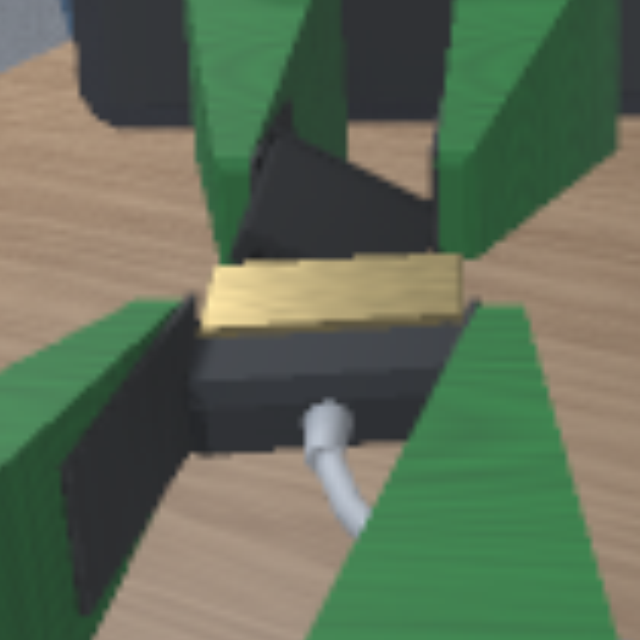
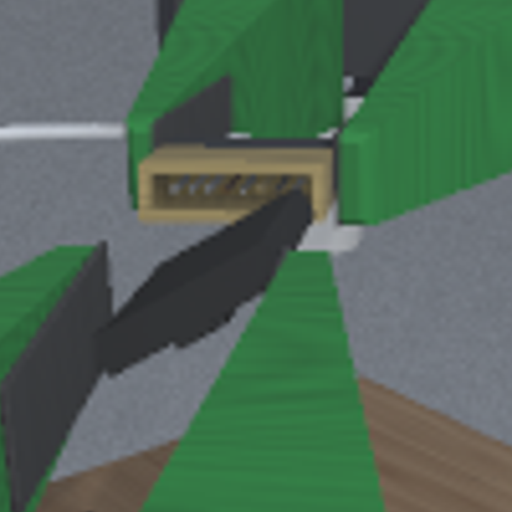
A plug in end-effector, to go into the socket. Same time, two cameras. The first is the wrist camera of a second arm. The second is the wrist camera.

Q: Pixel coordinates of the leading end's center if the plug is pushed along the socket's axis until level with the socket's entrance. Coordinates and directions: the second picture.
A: (249, 224)
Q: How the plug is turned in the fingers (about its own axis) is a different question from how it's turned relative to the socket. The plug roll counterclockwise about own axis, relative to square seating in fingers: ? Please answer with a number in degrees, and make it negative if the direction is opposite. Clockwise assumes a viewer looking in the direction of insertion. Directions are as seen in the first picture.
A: +31
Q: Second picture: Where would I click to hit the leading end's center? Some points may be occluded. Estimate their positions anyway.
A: (237, 240)
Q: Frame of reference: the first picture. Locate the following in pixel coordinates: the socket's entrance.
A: (341, 293)
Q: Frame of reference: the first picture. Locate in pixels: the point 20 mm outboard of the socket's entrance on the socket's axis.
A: (350, 206)
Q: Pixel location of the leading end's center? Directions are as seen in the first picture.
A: (327, 286)
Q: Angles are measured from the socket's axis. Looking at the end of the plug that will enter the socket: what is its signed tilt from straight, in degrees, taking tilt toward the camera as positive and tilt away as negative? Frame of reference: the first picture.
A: 3°
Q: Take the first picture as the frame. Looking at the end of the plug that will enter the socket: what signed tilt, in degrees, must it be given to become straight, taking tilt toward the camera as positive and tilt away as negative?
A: -3°
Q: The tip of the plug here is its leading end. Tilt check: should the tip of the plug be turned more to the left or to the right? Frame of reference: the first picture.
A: right
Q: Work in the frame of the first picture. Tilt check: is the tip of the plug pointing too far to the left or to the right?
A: left
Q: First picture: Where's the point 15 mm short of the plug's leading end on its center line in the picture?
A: (340, 229)
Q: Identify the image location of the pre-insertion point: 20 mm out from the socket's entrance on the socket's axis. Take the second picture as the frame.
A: (204, 224)
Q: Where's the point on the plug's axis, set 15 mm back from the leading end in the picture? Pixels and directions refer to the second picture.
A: (212, 274)
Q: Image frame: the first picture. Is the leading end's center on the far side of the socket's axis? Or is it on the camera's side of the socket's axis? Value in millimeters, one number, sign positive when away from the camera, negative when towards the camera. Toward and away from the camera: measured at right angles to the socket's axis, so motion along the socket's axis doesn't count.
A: +5.0
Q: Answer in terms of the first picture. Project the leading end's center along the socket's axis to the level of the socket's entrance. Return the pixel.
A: (322, 330)
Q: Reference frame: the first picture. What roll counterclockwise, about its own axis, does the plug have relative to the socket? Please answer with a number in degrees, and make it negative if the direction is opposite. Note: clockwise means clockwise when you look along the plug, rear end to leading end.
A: +31
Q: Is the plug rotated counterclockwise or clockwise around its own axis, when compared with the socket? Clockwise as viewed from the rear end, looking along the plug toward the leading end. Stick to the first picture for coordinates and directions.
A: Counterclockwise
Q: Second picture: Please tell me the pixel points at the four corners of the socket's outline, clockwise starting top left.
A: (150, 173), (313, 174), (313, 211), (150, 210)
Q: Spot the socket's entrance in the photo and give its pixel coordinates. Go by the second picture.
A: (232, 192)
